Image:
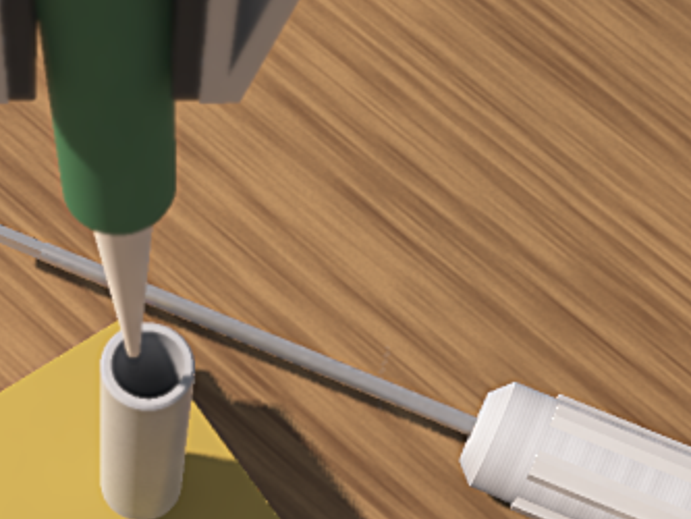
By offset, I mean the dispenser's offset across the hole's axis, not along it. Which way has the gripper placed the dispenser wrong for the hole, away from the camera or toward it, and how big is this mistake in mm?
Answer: Toward the camera, 1.1 mm.

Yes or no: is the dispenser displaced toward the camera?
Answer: Yes

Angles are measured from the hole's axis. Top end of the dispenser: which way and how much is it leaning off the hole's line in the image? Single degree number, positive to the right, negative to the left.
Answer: -3°

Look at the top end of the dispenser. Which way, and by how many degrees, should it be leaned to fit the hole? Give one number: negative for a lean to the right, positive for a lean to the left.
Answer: -3°

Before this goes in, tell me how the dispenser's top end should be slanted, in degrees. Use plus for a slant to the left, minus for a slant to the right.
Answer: -3°

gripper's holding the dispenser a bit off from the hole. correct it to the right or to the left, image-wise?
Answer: to the right

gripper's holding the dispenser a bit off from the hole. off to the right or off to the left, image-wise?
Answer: to the left
